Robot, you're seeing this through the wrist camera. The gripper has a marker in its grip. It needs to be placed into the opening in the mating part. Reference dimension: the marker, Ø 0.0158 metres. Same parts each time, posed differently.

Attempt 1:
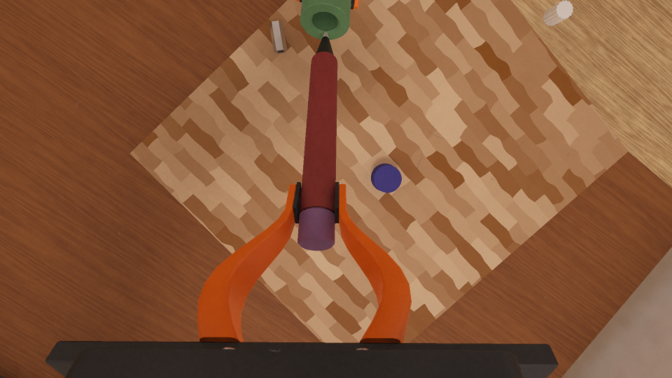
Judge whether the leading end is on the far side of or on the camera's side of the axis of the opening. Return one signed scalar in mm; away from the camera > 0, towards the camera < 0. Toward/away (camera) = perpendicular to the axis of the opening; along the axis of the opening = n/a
+5.3

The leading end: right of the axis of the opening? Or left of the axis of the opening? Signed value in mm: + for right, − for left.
+1.2

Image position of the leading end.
(325, 32)

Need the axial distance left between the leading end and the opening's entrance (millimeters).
2.1

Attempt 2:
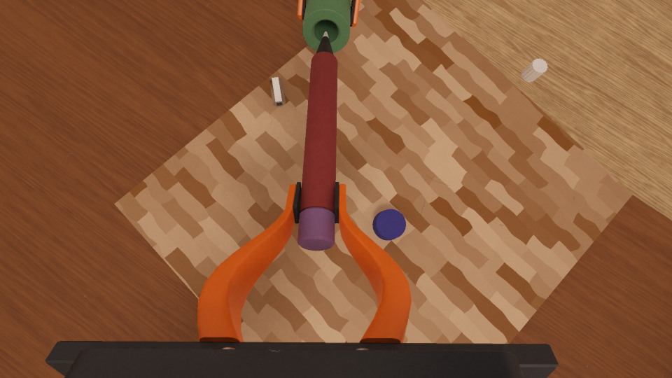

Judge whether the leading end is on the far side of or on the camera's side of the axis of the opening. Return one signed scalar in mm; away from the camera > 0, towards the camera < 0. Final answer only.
-2.7

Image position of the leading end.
(325, 32)

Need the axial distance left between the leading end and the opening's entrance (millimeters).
3.7

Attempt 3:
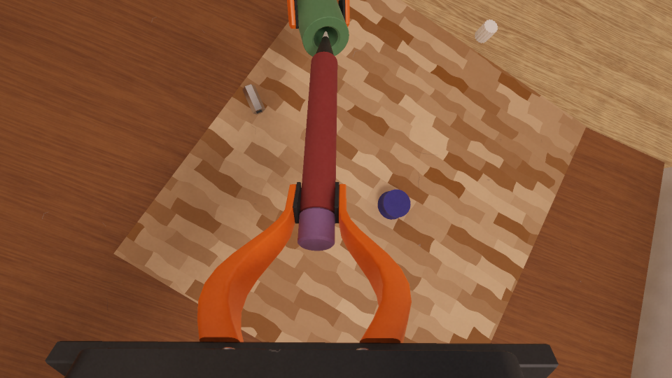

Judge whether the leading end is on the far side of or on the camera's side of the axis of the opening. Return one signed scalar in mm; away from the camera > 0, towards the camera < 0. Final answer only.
-5.2

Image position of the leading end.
(325, 32)

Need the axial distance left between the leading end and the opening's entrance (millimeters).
0.3

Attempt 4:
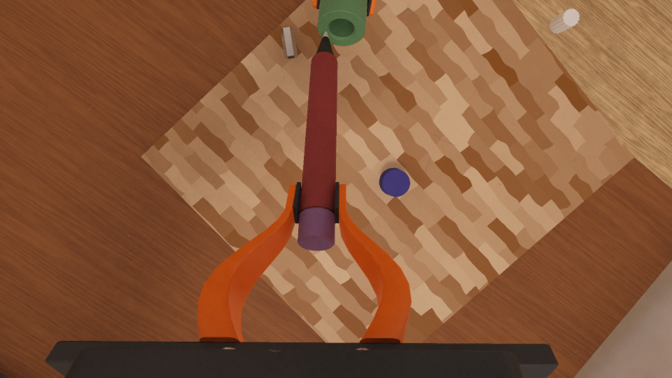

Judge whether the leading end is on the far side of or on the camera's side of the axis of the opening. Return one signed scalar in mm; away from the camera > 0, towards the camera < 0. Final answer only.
+1.0

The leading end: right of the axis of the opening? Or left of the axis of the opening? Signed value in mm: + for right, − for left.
-9.8

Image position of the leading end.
(325, 32)

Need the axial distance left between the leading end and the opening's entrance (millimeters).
2.5

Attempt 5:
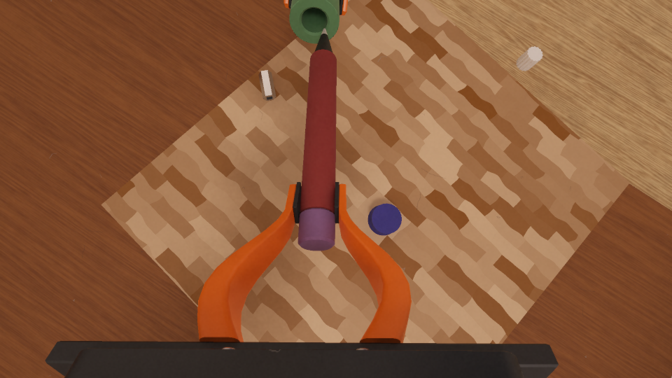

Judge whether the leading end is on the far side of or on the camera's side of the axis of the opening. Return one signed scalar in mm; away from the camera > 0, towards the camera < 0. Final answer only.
+4.2

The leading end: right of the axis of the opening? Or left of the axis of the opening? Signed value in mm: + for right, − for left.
+6.7

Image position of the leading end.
(324, 29)

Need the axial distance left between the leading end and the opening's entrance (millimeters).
0.2

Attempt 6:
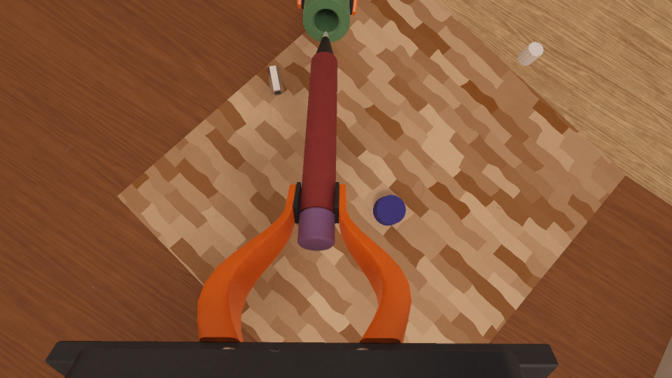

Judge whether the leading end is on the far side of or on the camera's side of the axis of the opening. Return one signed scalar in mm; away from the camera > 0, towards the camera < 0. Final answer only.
0.0

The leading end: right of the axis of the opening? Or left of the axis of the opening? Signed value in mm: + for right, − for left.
0.0

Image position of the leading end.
(325, 32)

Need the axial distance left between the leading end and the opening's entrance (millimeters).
10.7

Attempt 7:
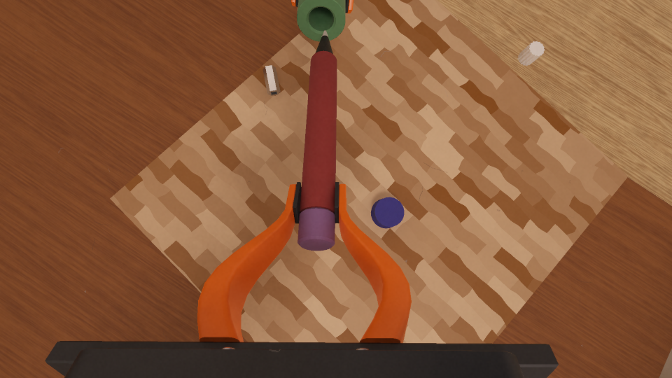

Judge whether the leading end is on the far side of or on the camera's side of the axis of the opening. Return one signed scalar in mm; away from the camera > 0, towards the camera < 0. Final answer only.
+3.7

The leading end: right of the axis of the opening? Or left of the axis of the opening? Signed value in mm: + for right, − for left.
+3.0

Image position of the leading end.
(325, 31)

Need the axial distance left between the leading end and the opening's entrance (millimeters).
5.3

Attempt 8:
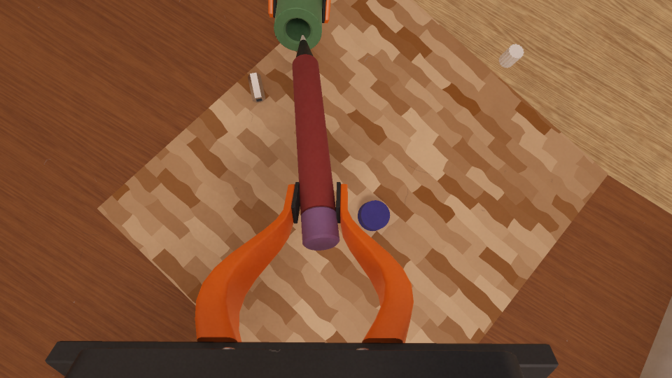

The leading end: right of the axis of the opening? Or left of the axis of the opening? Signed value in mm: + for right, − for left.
+3.2

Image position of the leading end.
(302, 36)

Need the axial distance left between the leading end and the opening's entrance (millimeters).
4.8
